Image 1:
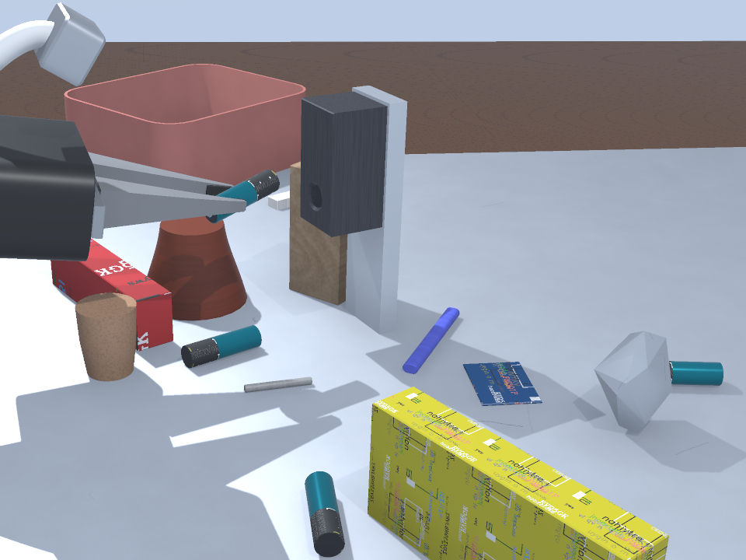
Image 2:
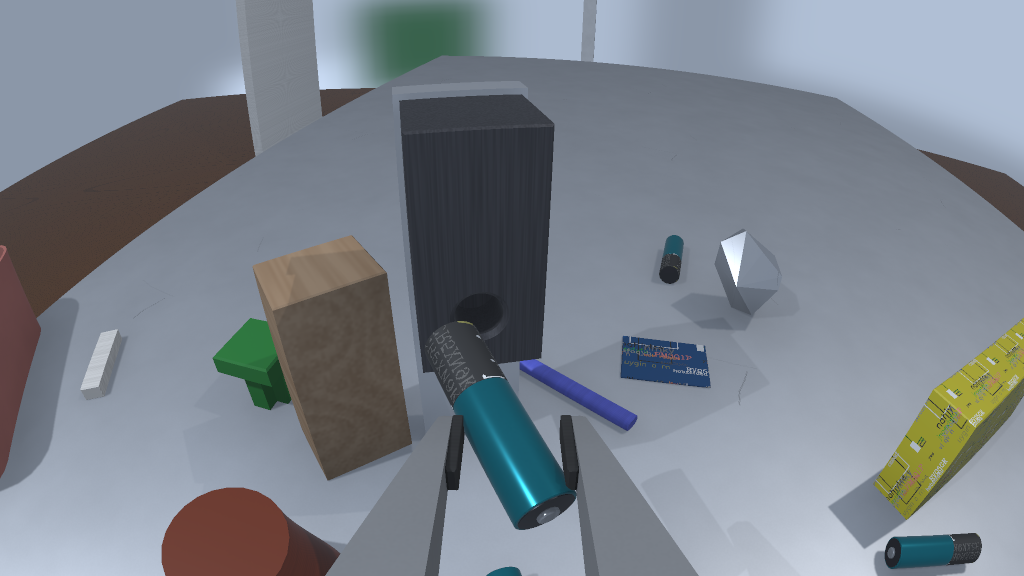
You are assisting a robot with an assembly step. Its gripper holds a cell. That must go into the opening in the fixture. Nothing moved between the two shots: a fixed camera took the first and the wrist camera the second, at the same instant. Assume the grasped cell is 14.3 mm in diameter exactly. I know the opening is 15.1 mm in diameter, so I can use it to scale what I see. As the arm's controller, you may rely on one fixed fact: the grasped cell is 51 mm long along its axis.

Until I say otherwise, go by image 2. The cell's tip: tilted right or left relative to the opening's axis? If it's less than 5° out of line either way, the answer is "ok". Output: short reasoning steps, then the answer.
Tip at (450, 341)
50 mm back along its center line: (546, 512)
If it were straight, that would be at (486, 508)
The difference has a component of 57.6 px right
At about 5.26 px/mm, that's 57.6 / 5.26 = 11.0 mm
Its rear end leans asin(11.0 / 50) = 13° that way, so its tip points left
=> left
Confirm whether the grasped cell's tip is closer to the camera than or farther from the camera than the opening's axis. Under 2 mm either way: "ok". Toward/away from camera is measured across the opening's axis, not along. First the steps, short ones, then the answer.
Image 2: tip at (450, 341), opening at (479, 317)
Image 1: tip at (272, 179), opening at (314, 196)
Let g be the gap along the axis, d the offset away from image 2's camera, and s the offset to the right in image 2
s ≈ -9.2 mm
In image 2 it looks 3.7 mm out along the axis: 0.6 g + 0.8 d + 0.04 s = 3.7
In image 1 it looks 23.8 mm out along the axis: 0.88 g + 0.11 d - 0.46 s = 23.8
Solving: g = 23.8 mm, d = -12.8 mm
=> closer
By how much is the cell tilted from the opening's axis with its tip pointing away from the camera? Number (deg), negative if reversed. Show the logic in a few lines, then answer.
If it were straight, the cell would be seen about 39° from end-on
It's seen about 52° from end-on
Its rear end leans 52 - 39 = 13° farther from the camera, so its tip points closer to the camera
=> -13
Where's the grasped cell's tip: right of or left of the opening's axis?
left
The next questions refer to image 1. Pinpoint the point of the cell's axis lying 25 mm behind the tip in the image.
(241, 195)
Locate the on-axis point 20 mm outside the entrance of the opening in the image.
(286, 201)
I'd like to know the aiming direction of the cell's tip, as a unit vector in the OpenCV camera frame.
[0.67, -0.44, 0.60]
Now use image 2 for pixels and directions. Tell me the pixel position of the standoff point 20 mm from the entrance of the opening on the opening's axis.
(492, 359)
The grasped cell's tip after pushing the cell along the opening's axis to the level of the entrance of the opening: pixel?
(441, 289)
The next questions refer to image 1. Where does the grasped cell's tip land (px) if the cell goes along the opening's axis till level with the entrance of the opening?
(306, 174)
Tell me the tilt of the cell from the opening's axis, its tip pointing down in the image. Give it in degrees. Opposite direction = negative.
-15
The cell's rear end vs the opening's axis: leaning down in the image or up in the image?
down
